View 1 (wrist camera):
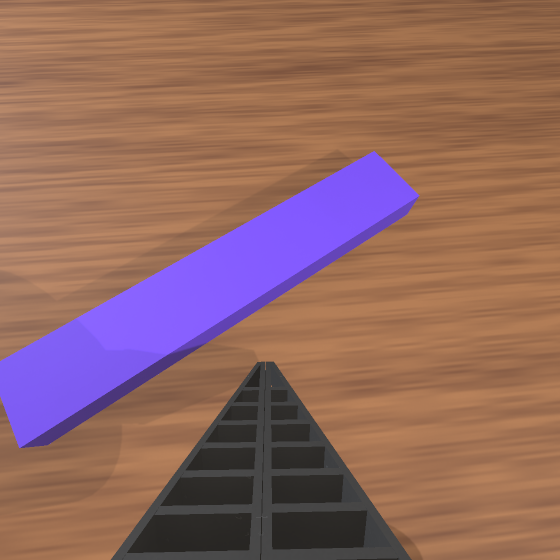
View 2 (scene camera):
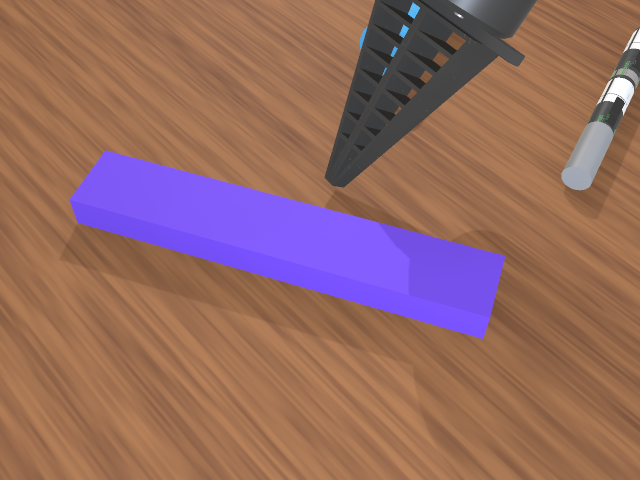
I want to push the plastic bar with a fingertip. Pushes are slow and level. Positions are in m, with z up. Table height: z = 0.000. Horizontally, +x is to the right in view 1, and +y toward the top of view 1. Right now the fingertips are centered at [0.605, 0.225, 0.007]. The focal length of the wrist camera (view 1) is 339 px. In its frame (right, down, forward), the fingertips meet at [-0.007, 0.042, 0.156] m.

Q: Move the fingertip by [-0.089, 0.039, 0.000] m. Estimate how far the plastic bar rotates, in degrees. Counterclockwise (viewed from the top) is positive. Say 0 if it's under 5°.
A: -26
